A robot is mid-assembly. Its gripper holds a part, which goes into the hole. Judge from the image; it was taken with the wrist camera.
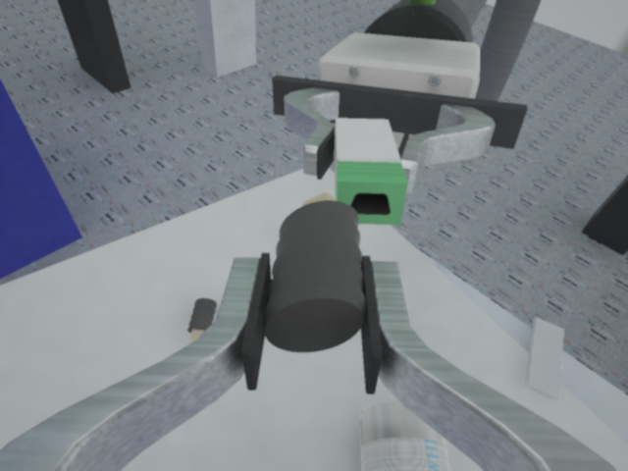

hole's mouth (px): [370, 204]
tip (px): [319, 205]
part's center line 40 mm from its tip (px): [313, 322]
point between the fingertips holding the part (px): [315, 273]
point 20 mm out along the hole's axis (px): [377, 252]
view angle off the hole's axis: 34°
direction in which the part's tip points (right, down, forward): [0.04, -0.59, 0.81]
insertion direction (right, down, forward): [0.02, -0.60, 0.80]
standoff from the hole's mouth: 1.4 mm
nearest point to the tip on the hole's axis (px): [370, 207]
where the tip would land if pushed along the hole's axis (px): [319, 202]

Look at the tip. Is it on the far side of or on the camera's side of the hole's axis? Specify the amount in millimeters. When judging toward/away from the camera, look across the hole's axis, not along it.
camera's side, 1.5 mm

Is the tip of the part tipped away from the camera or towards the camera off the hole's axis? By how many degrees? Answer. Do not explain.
away, 1°

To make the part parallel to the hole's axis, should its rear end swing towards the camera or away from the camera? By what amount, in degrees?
away, 1°

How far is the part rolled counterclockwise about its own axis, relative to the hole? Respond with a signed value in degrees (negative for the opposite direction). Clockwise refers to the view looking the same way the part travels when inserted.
30

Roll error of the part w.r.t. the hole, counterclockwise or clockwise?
counterclockwise
